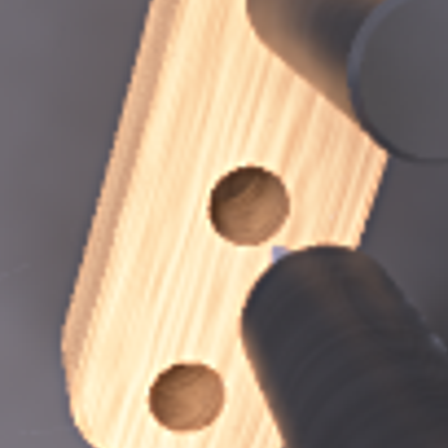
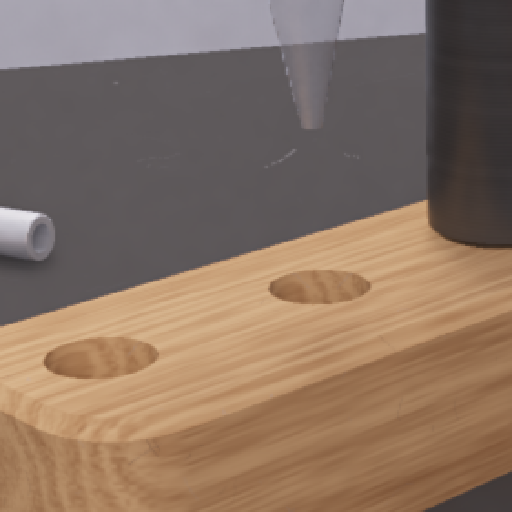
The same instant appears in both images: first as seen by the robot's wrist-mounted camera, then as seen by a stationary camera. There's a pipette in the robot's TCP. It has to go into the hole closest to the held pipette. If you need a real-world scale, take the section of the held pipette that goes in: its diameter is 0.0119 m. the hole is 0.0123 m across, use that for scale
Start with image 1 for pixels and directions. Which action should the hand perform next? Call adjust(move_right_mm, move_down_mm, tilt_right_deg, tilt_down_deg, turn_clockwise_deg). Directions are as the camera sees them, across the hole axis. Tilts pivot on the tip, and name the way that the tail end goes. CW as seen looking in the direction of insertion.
adjust(0.1, -0.1, 0, 0, 0)

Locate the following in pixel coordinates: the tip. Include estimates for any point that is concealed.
(278, 253)

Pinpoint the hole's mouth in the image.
(249, 206)

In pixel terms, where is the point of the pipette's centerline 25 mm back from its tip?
(324, 329)

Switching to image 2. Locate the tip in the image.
(311, 126)

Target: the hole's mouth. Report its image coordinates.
(319, 286)

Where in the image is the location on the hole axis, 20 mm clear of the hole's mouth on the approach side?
(313, 125)

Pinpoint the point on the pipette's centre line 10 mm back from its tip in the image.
(307, 41)

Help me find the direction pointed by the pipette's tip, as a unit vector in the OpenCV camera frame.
[-0.01, 0.91, 0.41]

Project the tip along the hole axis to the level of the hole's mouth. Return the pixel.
(318, 286)

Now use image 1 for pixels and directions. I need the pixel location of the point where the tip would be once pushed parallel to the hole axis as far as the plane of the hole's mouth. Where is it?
(248, 207)
